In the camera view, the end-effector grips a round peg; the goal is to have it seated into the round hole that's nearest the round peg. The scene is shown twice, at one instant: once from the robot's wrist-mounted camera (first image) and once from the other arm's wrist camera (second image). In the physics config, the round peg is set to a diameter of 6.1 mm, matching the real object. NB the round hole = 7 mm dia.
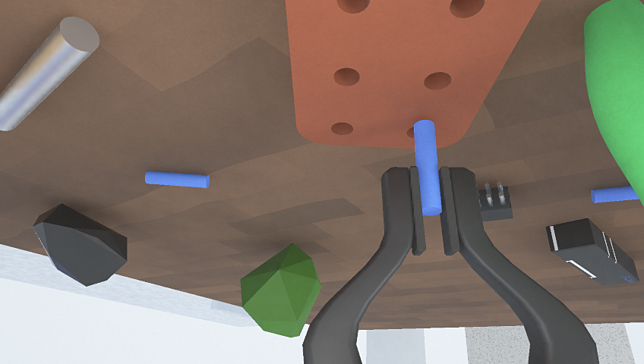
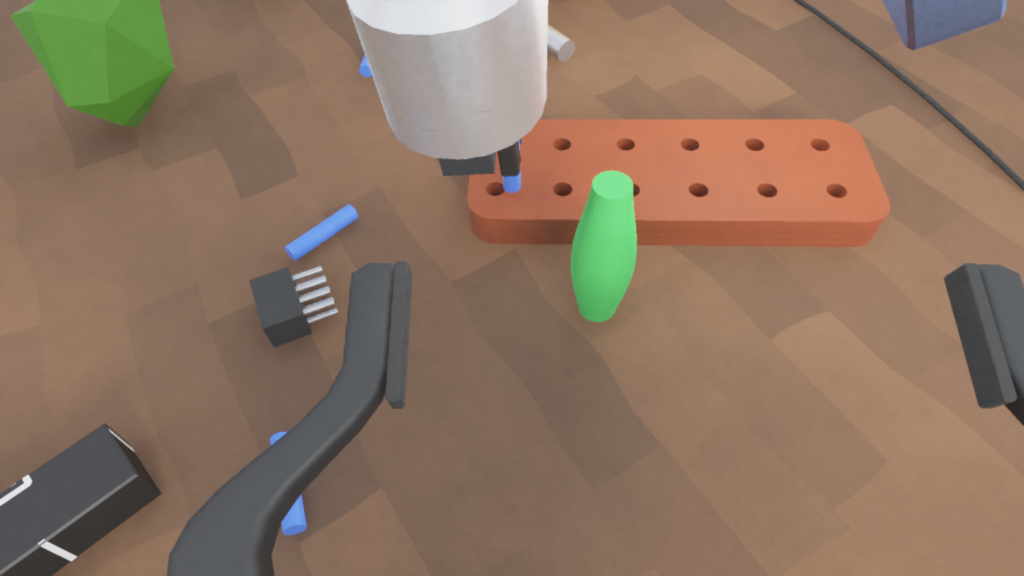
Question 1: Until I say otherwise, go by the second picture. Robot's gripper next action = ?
Shift the round peg 6 mm left and 1 mm away from the camera. Then guide it straight in.
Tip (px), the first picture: (423, 125)
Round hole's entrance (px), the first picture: (417, 132)
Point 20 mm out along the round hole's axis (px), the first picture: (421, 188)
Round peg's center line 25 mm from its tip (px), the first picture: (429, 200)
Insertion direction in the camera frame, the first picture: [0.05, -0.89, 0.45]
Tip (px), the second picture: (512, 186)
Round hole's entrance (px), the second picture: (495, 188)
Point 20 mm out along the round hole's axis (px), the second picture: (492, 146)
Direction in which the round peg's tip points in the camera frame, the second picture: [0.03, 0.60, 0.80]
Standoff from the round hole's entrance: 2 mm
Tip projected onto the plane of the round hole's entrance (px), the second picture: (512, 189)
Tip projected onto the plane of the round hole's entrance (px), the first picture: (423, 121)
